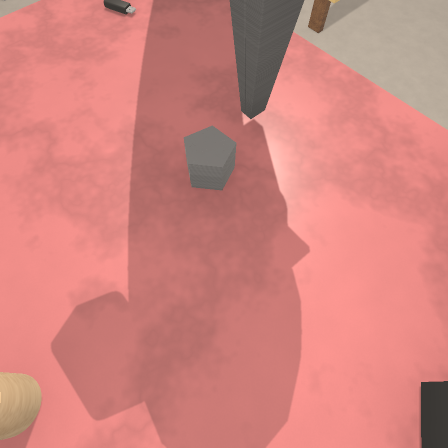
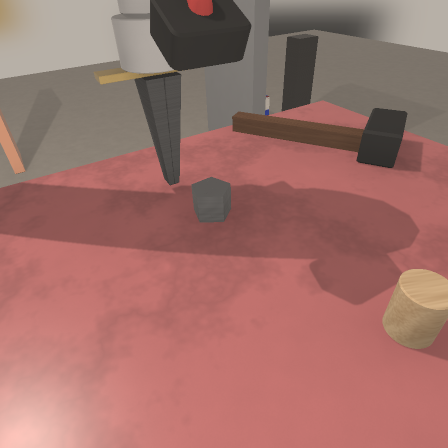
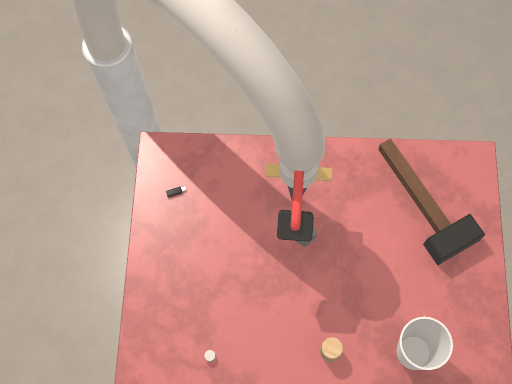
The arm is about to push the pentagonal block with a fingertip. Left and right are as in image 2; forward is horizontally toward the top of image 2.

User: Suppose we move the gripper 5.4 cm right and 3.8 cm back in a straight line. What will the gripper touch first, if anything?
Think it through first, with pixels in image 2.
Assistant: Path of the gripper's tip: (172, 181) to (221, 199)
Height above the table: 1.0 cm to 1.0 cm
After 3.9 cm, a finger hits the pentagonal block at (208, 178).
Answer: The pentagonal block
